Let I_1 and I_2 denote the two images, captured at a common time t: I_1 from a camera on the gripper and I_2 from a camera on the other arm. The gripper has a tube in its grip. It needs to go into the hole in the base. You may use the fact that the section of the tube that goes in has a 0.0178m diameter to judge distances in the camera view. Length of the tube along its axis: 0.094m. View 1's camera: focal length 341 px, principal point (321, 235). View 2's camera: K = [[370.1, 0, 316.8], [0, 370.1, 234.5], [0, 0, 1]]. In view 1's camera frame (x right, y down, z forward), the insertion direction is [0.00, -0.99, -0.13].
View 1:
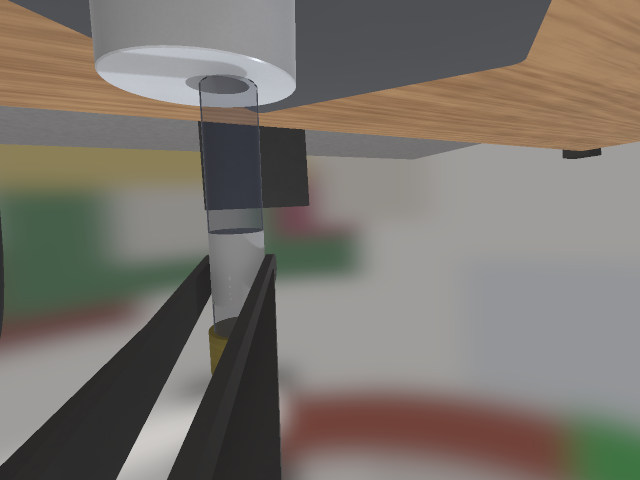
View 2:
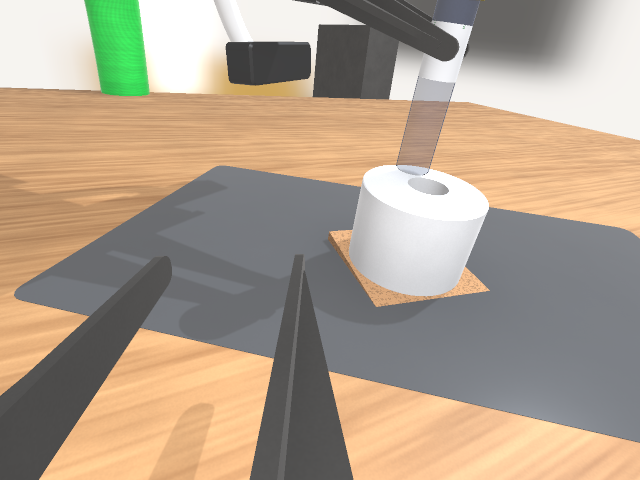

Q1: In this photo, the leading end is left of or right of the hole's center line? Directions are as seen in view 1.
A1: right
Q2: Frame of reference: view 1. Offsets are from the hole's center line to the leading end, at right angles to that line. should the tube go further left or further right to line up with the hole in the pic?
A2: further left
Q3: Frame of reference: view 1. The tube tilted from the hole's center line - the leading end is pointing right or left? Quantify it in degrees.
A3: left, 1 deg
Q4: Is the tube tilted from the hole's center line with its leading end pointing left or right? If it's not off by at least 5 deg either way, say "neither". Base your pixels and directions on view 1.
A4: neither
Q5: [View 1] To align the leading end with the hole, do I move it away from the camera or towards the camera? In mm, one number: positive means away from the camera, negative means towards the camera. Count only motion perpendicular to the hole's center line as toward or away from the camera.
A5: 14.2
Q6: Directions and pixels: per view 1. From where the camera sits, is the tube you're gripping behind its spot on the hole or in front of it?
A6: In front
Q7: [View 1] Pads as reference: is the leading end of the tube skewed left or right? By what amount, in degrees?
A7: 0 deg
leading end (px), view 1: (228, 83)
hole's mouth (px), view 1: (218, 85)
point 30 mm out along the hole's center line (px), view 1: (221, 172)
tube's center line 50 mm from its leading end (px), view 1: (236, 241)
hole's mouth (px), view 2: (428, 186)
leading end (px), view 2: (411, 169)
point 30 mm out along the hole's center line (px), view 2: (445, 128)
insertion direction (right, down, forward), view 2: [-0.12, 0.84, 0.53]
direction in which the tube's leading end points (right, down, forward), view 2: [-0.13, 0.85, 0.52]
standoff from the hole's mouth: 3.1 mm
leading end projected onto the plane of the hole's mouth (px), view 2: (410, 174)
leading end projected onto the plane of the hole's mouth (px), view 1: (228, 72)
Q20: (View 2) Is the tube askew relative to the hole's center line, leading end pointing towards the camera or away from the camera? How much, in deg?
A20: towards, 1 deg
